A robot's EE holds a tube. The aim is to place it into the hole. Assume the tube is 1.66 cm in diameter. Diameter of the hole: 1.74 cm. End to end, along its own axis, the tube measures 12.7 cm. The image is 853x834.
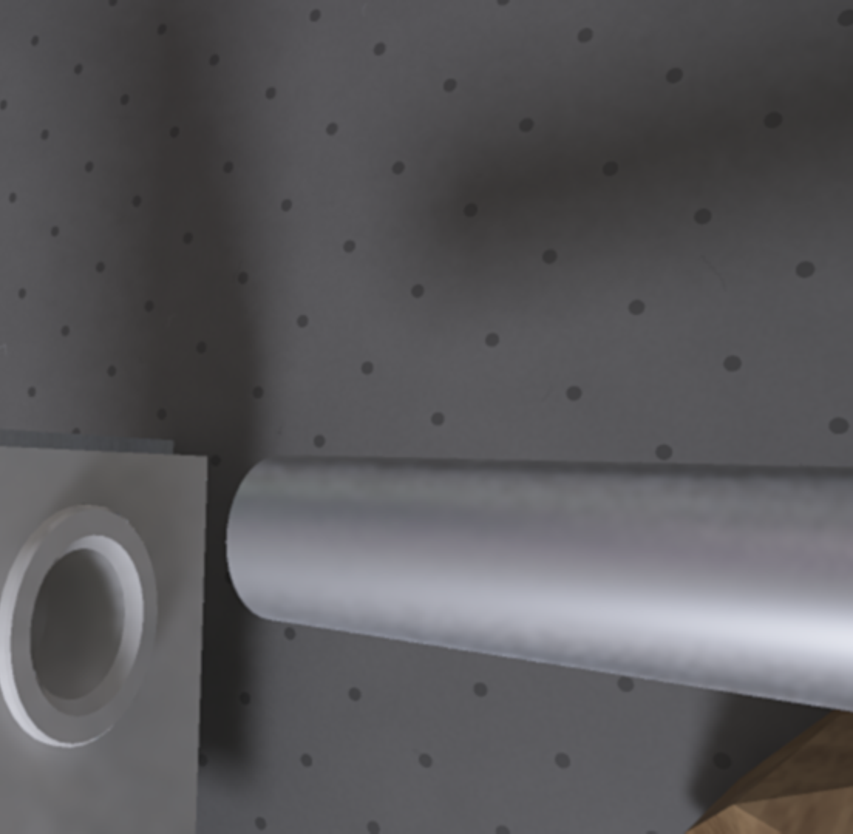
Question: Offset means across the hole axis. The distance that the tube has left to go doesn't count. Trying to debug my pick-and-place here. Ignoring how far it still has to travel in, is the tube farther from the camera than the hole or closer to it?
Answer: Closer
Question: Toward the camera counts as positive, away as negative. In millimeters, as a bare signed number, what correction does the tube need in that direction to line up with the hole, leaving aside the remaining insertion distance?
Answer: -2.9
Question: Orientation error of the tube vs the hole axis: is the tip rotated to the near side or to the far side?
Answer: Far side
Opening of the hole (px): [90, 625]
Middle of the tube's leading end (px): [279, 536]
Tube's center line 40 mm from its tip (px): [706, 574]
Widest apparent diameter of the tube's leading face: 165 px
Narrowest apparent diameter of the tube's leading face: 100 px
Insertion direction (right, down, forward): [-0.82, 0.00, 0.58]
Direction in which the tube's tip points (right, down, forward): [-0.72, 0.01, 0.69]
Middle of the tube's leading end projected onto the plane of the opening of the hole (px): [86, 522]
